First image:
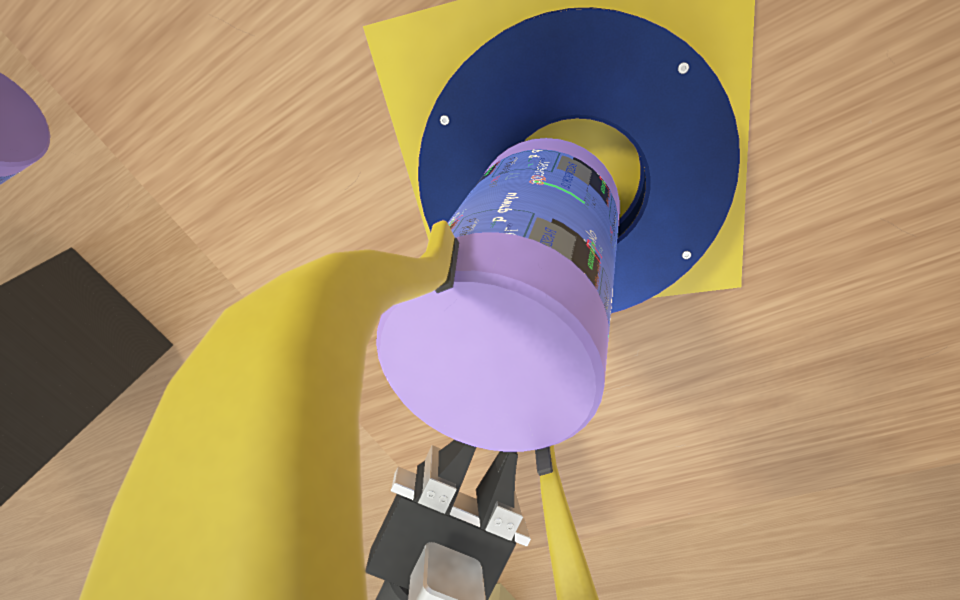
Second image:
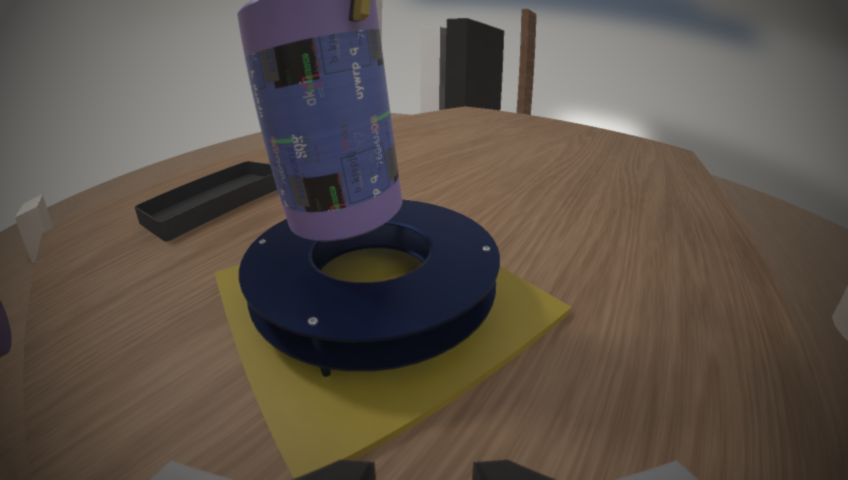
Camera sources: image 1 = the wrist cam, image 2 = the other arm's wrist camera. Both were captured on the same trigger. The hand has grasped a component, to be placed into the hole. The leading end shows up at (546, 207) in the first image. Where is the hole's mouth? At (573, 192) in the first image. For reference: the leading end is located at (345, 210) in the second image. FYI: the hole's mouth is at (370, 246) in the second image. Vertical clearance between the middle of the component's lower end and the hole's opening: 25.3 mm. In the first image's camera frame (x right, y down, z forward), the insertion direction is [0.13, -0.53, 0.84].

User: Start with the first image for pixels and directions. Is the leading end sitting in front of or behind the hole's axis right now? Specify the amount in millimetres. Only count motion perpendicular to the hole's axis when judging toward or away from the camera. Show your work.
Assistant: The first image: leading end at (546, 207), hole at (573, 192)
The second image: leading end at (345, 210), hole at (370, 246)
Let g be the gap along the axis, d the offset away from the first image's camera, and s the offset to the right in the first image
s ≈ -12.6 mm
In the first image it looks 5.6 mm out along the axis: 0.34 g + 0.94 d + 0.07 s = 5.6
In the second image it looks 21.0 mm out along the axis: 0.87 g - 0.45 d + 0.17 s = 21.0
Solving: g = 25.4 mm, d = -2.3 mm
=> 2.3 mm in front
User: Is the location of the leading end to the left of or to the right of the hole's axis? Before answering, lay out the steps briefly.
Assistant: Leading end at (546, 207), hole at (573, 192)
Gap along the axis ≈ 25.3 mm
Pushed straight in, it lands at (547, 189)
Its miss has a component of 25.2 px to the left
Scale that way ≈ 2.0 px/mm
Offset = 25.2 / 2.0 = 12.6 mm
=> Left
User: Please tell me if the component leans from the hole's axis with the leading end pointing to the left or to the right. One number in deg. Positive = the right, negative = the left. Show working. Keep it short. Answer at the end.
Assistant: Leading end at (546, 207)
50 mm back along its center line: (527, 260)
If it were straight, that would be at (544, 257)
The difference has a component of 18.0 px to the left
At about 2.63 px/mm, that's 18.0 / 2.63 = 6.8 mm
Its rear end leans asin(6.8 / 50) = 8° that way, so its leading end points to the right
=> 8
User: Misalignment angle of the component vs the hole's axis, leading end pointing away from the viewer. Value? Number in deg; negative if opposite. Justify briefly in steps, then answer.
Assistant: Leading end at (546, 207)
50 mm back along its center line: (527, 260)
If it were straight, that would be at (544, 257)
The difference has a component of 2.6 px away from the viewer
At about 2.34 px/mm, that's 2.6 / 2.34 = 1.1 mm
Its rear end leans asin(1.1 / 50) = 1° that way, so its leading end points toward the viewer
=> -1
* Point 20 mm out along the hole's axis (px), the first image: (574, 207)
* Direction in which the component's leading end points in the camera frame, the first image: [0.26, -0.55, 0.79]
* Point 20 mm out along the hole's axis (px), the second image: (368, 216)
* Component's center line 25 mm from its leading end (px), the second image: (336, 169)
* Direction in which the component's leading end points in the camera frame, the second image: [0.10, 0.83, 0.55]
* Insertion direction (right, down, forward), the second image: [-0.01, 0.88, 0.47]
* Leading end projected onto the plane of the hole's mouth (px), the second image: (349, 250)
